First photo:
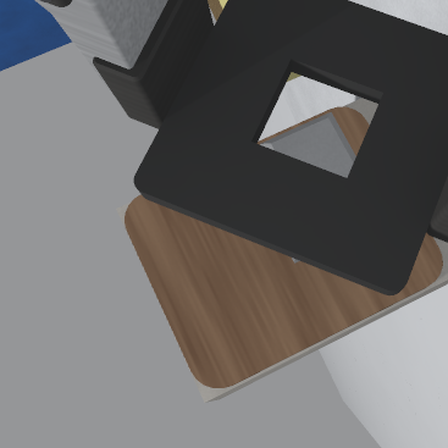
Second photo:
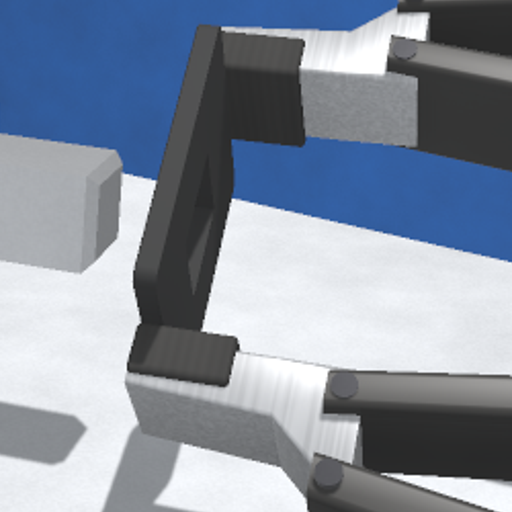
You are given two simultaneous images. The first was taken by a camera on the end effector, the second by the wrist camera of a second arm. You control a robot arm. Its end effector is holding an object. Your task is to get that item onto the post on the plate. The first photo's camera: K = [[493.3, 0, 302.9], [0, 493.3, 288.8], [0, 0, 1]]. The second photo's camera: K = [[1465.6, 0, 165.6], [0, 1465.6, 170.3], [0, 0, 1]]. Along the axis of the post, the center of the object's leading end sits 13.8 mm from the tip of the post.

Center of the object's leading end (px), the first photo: (317, 127)
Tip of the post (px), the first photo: (314, 157)
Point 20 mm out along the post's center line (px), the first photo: (319, 109)
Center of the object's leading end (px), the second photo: (179, 223)
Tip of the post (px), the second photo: (109, 212)
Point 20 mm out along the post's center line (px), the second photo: (211, 228)
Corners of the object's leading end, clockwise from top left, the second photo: (198, 17), (216, 180), (161, 416), (130, 278)
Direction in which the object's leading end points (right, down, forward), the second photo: [-0.97, -0.13, 0.19]
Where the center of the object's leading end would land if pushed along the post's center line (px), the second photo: (108, 212)
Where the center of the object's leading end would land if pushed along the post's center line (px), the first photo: (314, 158)
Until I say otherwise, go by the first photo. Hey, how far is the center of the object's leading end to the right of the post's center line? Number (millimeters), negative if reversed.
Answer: 0.0
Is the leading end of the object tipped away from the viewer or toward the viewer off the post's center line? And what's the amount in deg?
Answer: 1.9° toward
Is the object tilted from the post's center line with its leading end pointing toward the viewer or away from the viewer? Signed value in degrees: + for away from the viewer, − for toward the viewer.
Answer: -1.9
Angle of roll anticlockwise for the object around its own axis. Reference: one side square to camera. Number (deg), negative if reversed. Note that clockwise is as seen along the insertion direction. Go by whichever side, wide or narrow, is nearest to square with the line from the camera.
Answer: -18.7
